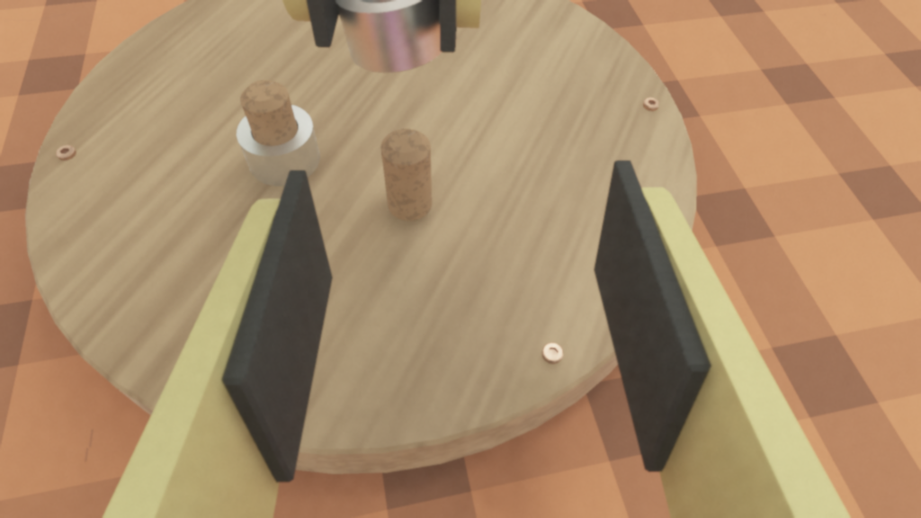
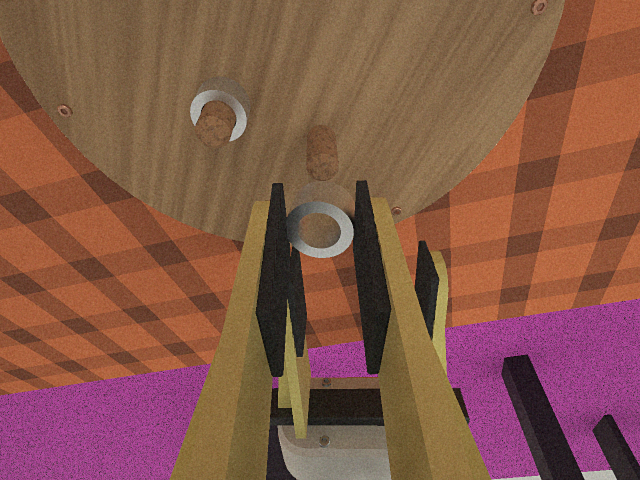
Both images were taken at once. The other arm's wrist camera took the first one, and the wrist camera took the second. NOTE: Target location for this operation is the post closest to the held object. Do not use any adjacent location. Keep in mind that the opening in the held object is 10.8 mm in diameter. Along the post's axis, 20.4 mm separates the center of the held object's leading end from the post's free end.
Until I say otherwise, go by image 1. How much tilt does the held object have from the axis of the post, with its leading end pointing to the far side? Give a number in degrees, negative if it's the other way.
-9
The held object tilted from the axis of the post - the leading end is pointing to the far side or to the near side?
near side
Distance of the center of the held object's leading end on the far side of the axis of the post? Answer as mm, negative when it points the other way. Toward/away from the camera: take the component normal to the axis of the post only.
2
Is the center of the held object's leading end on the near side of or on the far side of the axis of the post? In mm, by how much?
far side, 2 mm
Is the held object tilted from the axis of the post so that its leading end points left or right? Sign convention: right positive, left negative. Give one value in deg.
7
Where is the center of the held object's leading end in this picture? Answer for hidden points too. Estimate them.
[399, 47]
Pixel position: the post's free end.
[405, 140]
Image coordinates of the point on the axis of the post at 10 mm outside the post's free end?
[402, 101]
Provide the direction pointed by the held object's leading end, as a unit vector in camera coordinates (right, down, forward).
[0.12, 0.66, 0.74]
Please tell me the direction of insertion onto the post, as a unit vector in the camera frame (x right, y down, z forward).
[-0.02, 0.55, 0.83]
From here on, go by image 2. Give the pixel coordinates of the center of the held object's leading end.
[324, 208]
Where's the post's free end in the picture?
[322, 170]
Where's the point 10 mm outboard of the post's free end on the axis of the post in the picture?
[323, 190]
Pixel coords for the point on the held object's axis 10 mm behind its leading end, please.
[319, 230]
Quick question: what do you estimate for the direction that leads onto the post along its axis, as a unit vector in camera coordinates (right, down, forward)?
[-0.02, -0.71, 0.71]
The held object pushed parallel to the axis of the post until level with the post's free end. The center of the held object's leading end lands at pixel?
[322, 165]
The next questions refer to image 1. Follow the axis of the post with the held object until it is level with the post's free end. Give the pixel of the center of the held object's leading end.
[405, 133]
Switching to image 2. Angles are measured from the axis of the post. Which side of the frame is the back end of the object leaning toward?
Left
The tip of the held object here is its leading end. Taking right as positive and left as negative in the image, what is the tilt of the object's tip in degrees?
8°
